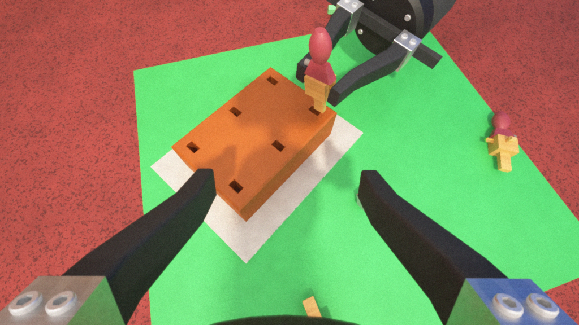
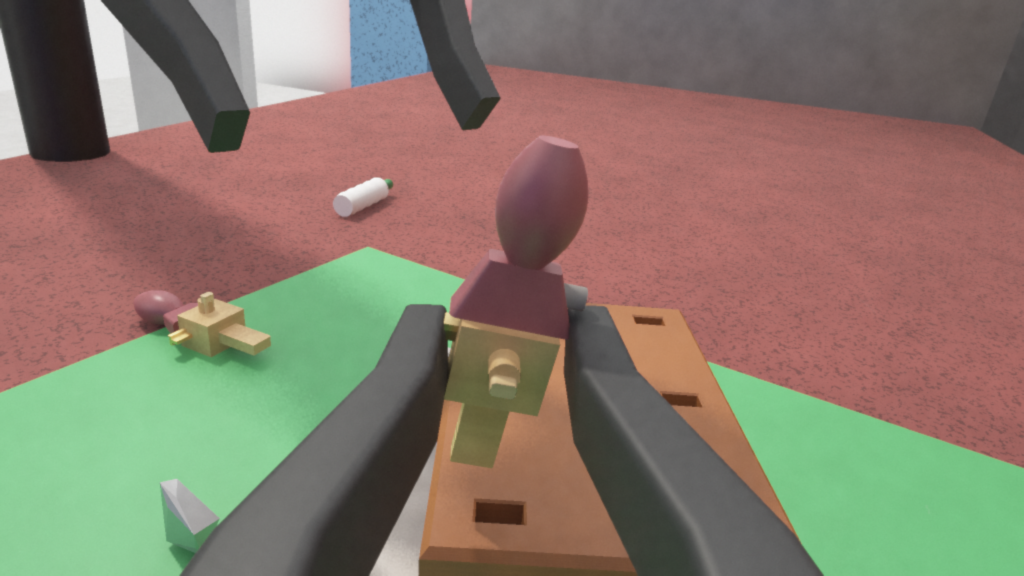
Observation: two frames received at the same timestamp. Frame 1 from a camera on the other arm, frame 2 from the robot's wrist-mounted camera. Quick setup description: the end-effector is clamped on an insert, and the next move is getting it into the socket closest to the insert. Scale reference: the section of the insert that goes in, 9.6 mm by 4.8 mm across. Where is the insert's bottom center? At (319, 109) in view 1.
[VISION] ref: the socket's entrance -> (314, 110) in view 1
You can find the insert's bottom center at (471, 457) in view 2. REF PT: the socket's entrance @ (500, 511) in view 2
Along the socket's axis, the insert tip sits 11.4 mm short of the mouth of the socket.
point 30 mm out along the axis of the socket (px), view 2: (511, 400)
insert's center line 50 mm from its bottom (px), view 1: (320, 60)
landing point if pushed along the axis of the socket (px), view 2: (468, 497)
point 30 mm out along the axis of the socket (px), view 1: (318, 87)
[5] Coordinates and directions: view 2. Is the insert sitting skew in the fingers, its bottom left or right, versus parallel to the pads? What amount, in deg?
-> left, 13 deg
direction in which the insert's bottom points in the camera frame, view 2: [-0.24, 0.88, 0.42]
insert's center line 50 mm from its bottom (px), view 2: (527, 255)
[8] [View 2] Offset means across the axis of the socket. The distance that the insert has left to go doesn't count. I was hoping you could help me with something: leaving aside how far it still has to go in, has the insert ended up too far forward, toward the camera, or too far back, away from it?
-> back
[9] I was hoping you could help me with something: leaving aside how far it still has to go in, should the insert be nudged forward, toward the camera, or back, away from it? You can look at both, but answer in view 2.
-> forward
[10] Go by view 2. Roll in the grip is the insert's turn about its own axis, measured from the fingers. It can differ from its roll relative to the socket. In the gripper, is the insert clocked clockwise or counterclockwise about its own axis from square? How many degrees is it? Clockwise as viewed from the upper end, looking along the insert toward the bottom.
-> counterclockwise, 2 deg
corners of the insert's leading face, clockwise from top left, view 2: (451, 447), (491, 454), (491, 468), (450, 461)
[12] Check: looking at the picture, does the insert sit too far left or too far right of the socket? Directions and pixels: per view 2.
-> Too far left
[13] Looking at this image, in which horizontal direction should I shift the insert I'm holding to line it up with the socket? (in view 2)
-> To the right.
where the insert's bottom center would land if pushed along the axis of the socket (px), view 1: (318, 117)
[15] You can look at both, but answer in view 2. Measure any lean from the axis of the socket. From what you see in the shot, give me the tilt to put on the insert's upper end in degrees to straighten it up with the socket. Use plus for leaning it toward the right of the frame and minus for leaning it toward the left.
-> -9°
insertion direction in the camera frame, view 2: [-0.08, 0.90, 0.42]
